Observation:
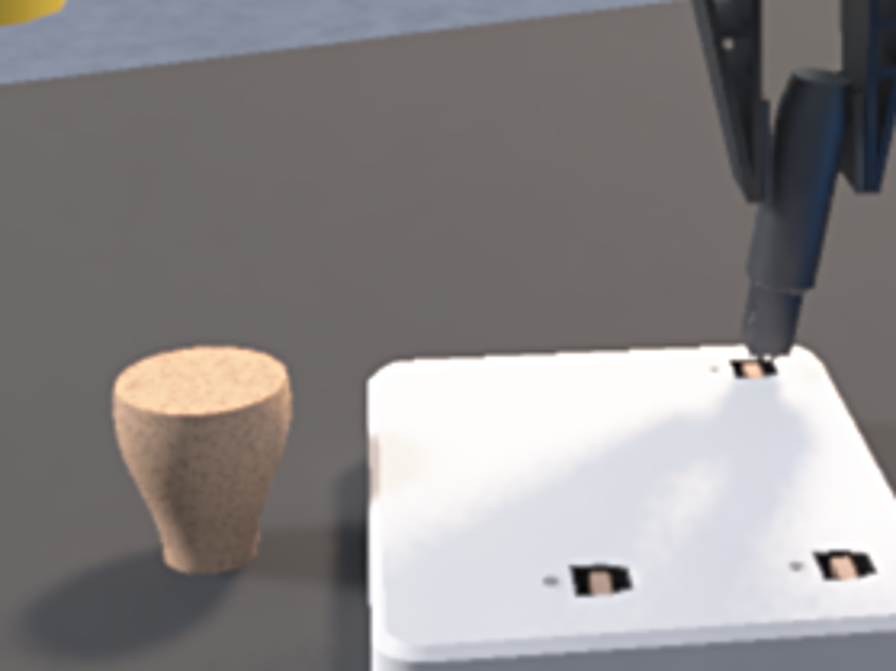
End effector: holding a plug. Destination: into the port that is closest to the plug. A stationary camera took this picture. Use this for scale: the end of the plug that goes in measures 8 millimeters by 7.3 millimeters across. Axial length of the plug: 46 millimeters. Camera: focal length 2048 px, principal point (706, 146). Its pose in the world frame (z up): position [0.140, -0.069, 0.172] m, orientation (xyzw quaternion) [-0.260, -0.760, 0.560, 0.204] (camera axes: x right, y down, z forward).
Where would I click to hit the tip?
(765, 349)

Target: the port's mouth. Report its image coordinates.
(754, 367)

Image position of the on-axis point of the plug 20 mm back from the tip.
(789, 232)

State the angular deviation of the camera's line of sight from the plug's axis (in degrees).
69 deg

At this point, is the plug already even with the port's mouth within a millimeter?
No

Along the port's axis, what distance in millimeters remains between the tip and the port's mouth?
4.2 mm

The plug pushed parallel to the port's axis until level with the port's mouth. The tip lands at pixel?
(764, 373)

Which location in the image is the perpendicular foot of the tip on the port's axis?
(755, 343)

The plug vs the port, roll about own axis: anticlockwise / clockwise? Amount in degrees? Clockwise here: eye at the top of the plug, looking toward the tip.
Can't tell exactly from this view: somewhere between 15 deg clockwise and 15 deg anticlockwise. A closer look or another angle would help.

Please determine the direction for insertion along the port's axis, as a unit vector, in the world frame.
[0.00, 0.00, -1.00]

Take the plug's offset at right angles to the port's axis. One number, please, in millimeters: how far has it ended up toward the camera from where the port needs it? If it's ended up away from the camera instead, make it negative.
+2.2 mm

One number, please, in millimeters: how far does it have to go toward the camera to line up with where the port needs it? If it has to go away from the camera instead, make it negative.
-2.2 mm

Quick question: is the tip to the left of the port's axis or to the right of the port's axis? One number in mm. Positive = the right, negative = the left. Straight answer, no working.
1.7

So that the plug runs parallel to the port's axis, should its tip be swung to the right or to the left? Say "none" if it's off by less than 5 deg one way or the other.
Right

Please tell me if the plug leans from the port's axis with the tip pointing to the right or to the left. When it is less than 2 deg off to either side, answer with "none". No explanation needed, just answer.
Left

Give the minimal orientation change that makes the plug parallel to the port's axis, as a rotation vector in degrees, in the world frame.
[5, 7, 0]

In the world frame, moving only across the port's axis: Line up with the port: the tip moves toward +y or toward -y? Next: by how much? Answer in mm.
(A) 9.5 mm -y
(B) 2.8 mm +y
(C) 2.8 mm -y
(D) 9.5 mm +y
C

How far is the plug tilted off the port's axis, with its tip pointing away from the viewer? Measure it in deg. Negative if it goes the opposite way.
-1
